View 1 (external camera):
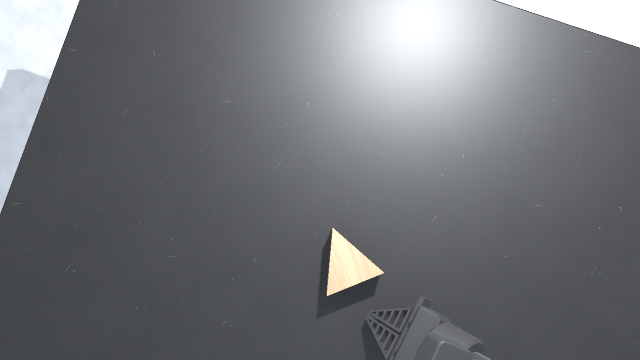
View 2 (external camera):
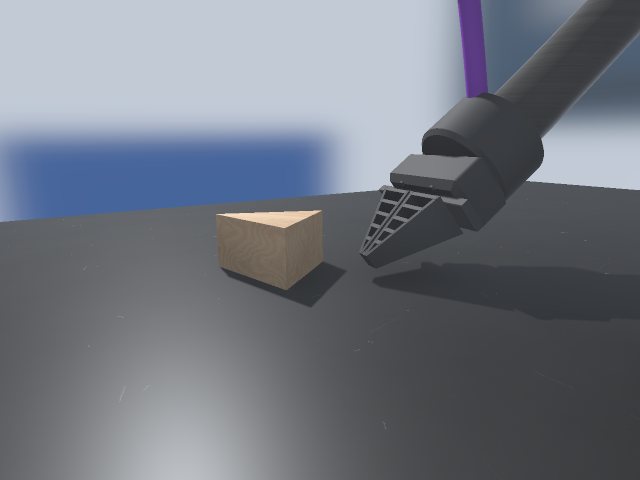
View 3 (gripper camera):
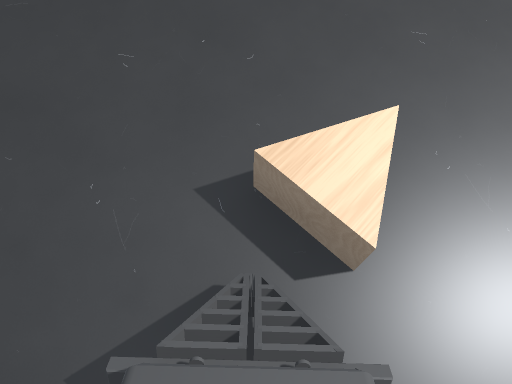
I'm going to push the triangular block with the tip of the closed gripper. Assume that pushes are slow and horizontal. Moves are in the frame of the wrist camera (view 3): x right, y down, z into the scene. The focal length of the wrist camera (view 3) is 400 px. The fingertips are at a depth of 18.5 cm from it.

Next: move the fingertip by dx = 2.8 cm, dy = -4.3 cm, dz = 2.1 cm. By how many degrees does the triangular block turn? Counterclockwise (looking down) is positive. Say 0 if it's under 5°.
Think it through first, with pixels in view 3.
The push goes from (252, 283) to (307, 189).
In view 3, it goes mostly up.
The center of mass is at (334, 182). Projected to the push's height, it's at (332, 188).
The push's line passes left of the center of mass.
Pushing up, left of the center of mass, turns it clockwise.
Answer: -12
